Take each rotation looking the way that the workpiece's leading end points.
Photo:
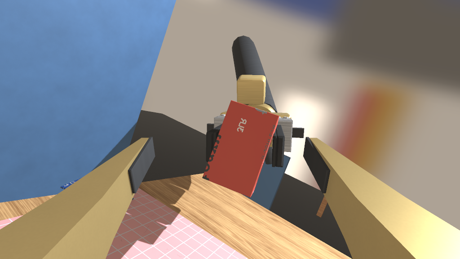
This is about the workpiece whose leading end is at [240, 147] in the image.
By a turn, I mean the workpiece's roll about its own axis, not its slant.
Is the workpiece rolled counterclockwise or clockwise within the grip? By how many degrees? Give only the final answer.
16° counterclockwise
